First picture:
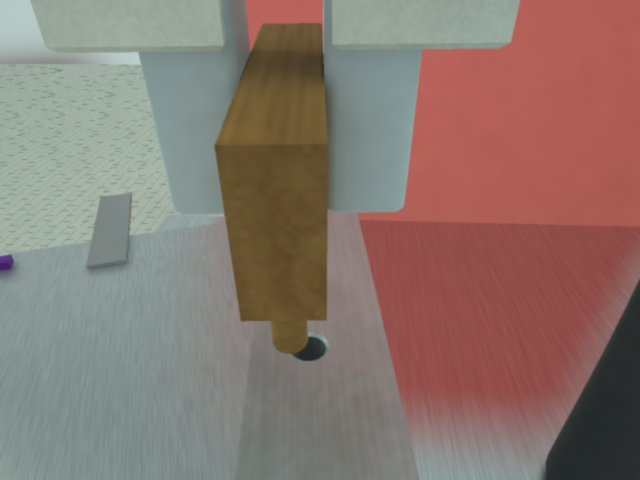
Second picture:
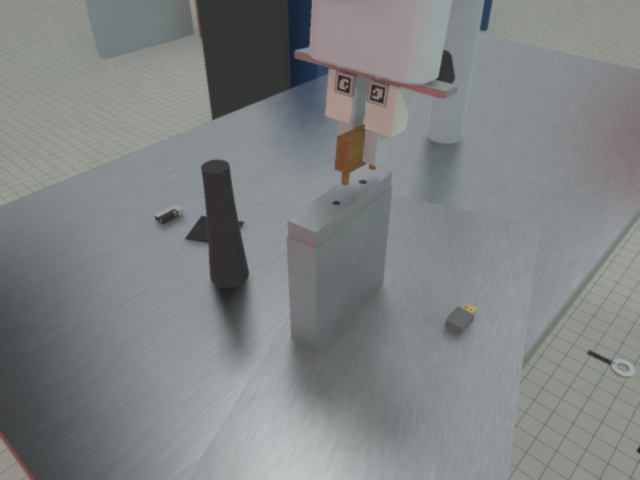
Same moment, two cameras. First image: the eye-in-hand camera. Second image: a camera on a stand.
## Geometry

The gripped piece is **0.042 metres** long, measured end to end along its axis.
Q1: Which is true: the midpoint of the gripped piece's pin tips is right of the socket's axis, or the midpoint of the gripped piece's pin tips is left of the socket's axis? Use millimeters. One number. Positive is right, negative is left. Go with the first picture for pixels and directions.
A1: -2.7
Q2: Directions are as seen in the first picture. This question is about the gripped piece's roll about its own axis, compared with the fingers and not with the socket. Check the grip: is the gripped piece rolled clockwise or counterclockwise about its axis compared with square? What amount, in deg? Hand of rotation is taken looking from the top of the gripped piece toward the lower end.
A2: 0.0°
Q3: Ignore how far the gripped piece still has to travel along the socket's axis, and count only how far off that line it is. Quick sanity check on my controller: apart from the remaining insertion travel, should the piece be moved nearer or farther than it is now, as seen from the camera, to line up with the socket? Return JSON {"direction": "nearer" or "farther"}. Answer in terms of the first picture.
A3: {"direction": "farther"}
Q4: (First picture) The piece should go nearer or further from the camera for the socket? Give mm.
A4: Further, 9.1 mm.
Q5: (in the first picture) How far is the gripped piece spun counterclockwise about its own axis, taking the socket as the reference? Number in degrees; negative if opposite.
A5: -1.8
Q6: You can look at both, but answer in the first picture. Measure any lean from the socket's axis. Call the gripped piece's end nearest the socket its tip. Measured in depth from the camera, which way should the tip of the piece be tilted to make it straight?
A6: Toward the camera
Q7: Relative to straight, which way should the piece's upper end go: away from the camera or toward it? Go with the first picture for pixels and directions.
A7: Its upper end should go away from the camera.
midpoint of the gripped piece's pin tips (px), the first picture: (294, 267)
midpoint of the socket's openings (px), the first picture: (307, 286)
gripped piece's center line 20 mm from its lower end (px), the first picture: (290, 184)
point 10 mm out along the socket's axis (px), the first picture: (306, 251)
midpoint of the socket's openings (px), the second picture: (349, 191)
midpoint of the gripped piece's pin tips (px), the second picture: (359, 176)
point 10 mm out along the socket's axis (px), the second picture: (350, 181)
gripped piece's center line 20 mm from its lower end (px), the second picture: (361, 154)
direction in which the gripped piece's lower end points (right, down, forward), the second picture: [-0.07, 0.84, 0.54]
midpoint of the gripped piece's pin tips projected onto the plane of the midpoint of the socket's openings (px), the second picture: (358, 188)
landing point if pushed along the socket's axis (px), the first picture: (296, 311)
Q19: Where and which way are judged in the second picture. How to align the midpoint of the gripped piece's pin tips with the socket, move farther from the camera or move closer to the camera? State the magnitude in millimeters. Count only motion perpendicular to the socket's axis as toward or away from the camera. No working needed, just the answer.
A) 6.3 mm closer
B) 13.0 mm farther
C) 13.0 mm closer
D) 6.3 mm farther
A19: A
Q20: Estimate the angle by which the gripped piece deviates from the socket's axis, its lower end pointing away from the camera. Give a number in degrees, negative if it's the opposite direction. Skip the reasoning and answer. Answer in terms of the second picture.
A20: -5.0
